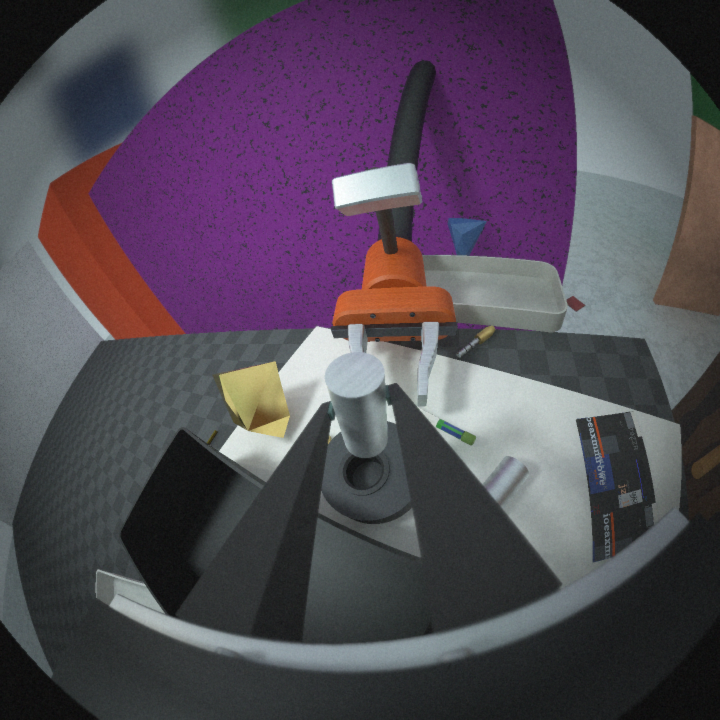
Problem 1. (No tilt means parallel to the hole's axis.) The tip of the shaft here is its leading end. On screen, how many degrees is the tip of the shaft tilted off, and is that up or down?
2.8°, down
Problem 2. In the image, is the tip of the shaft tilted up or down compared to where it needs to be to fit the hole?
down
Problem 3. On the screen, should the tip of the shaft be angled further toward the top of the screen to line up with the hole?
Yes
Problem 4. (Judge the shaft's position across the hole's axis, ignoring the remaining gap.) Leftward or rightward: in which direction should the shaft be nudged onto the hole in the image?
Leftward
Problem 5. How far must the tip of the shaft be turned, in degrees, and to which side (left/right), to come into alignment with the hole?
9.4 degrees, right
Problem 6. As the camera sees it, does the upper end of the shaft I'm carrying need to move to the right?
No
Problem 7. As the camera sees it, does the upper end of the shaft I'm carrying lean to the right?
Yes
